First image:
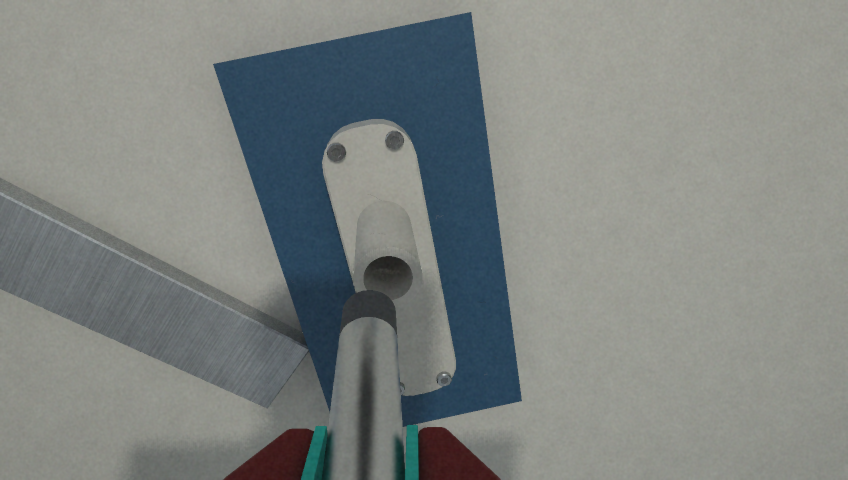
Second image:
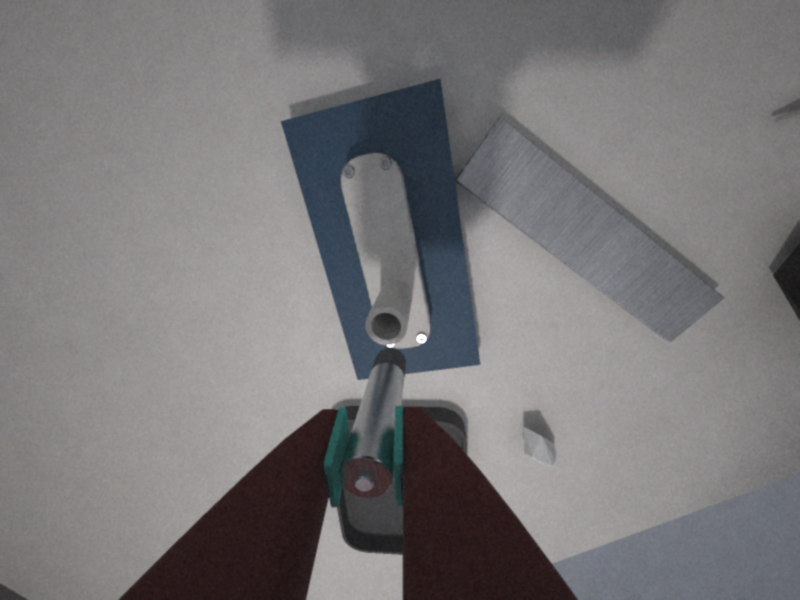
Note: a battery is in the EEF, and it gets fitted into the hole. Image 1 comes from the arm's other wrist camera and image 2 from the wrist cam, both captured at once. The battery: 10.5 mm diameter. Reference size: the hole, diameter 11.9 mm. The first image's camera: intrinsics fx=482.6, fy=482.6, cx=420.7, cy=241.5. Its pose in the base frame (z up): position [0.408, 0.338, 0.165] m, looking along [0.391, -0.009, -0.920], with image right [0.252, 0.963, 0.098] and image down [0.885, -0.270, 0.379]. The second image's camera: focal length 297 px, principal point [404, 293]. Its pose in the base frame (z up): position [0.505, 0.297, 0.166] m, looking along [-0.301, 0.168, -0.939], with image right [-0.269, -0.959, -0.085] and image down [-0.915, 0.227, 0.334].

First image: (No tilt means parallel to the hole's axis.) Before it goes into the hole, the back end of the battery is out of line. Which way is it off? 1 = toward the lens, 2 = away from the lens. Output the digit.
2

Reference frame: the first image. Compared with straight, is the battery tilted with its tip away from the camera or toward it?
It's tilted with its tip toward the camera.

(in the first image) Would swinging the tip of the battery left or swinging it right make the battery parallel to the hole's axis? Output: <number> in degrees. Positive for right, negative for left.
-1

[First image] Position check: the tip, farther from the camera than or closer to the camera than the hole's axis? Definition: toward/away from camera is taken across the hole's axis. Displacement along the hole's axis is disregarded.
Closer

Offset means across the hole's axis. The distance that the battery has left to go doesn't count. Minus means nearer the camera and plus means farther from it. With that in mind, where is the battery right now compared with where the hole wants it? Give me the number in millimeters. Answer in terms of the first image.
-3.0 mm

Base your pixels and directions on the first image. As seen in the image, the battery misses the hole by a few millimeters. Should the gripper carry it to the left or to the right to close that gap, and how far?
To the right, 4.4 mm

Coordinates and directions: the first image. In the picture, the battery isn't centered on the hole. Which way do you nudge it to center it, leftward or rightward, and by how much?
Rightward, 4.4 mm
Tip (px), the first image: [369, 311]
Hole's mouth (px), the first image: [388, 278]
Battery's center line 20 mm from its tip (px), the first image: [367, 380]
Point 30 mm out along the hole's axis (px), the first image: [393, 352]
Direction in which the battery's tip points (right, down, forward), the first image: [-0.08, -0.42, 0.91]
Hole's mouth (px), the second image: [386, 326]
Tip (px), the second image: [390, 361]
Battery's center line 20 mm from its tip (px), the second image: [382, 399]
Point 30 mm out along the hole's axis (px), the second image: [371, 370]
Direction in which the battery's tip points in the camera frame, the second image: [0.07, -0.29, 0.95]
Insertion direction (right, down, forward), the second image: [0.09, -0.33, 0.94]
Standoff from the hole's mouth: 2.03 cm
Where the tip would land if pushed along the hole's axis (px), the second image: [397, 333]
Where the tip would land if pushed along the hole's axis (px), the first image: [369, 268]
